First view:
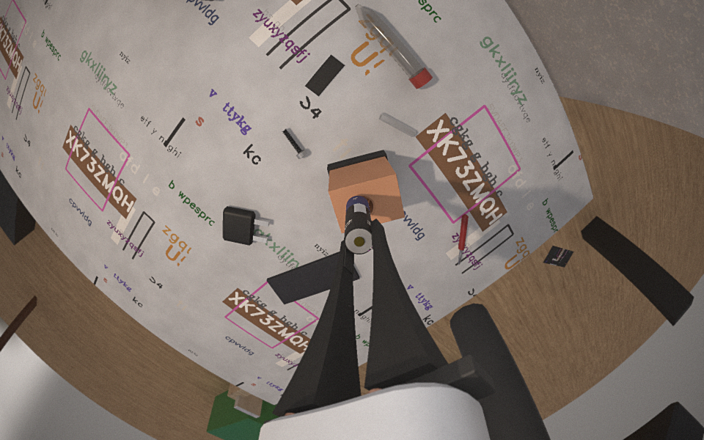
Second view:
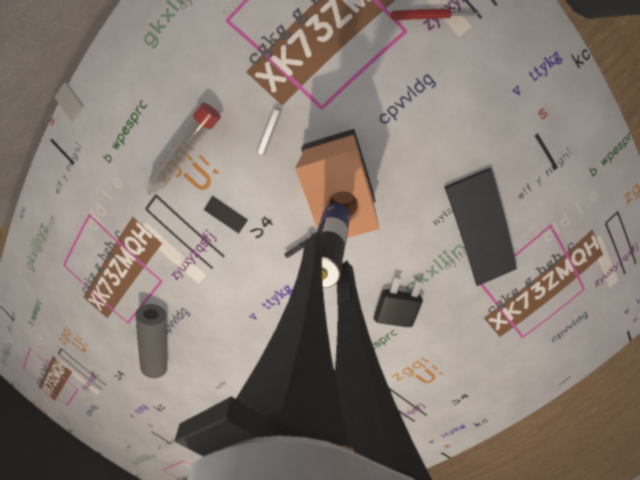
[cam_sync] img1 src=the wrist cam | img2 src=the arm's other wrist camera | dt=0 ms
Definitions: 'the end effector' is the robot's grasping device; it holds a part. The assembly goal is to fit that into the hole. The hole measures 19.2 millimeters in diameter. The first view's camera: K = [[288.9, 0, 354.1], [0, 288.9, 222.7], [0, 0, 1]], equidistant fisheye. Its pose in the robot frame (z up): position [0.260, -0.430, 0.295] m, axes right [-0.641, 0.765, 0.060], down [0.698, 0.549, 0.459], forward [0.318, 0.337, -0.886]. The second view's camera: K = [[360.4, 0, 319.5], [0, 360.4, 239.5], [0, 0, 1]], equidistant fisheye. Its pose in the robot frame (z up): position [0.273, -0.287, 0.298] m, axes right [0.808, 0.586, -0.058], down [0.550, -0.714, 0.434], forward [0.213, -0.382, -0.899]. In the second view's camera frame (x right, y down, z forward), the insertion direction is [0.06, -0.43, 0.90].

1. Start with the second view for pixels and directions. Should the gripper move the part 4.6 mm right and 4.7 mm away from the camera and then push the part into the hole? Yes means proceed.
No. That move goes the wrong way. Swing the part's back end 5.3° right and 3.5° towards the camera, pivoting on its leading end. Shift the part 4.6 mm right and 4.7 mm towards the camera. Then guide it straight in.
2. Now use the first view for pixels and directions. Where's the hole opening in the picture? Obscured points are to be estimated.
[362, 208]
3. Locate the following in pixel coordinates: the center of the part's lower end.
[357, 206]
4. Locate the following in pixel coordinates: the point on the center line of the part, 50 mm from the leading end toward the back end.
[358, 231]
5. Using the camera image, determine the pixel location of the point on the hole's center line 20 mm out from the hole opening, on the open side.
[364, 219]
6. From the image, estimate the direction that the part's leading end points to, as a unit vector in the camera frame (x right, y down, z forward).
[-0.01, -0.37, 0.93]
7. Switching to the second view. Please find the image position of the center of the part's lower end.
[336, 216]
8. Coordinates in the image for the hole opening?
[343, 206]
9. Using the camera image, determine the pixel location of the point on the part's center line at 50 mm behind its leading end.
[325, 257]
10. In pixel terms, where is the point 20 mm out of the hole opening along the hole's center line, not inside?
[343, 217]
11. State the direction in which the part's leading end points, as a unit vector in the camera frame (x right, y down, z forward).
[0.15, -0.48, 0.86]
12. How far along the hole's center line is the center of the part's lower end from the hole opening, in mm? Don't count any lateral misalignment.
6.7 mm
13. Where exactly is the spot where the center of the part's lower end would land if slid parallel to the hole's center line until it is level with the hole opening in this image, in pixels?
[336, 212]
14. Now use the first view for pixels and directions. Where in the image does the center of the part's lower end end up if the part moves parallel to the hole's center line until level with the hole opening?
[357, 203]
